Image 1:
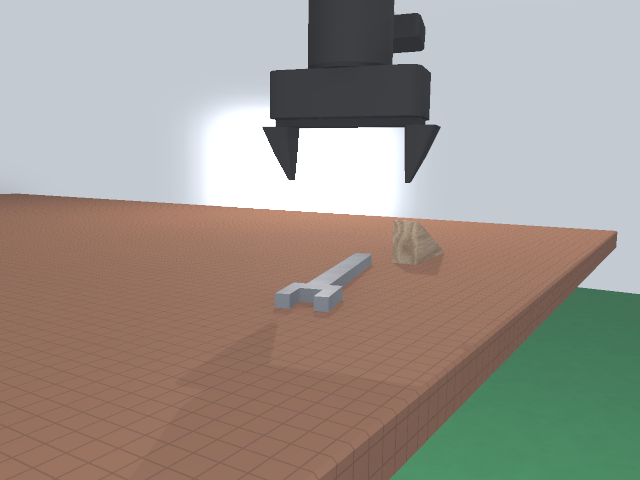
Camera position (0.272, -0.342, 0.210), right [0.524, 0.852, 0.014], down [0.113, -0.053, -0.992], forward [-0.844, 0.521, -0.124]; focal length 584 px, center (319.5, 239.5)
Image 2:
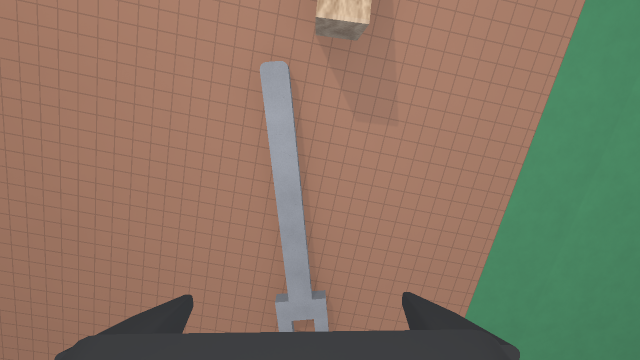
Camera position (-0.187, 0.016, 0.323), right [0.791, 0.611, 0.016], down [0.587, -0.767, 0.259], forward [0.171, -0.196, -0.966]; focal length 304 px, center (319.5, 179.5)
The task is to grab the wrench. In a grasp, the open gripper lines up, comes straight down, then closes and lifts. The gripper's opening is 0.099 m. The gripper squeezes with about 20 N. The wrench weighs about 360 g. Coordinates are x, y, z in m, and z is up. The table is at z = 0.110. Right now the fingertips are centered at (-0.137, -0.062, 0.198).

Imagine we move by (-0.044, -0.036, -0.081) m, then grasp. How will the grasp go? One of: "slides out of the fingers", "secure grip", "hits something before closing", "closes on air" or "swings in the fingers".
hits something before closing
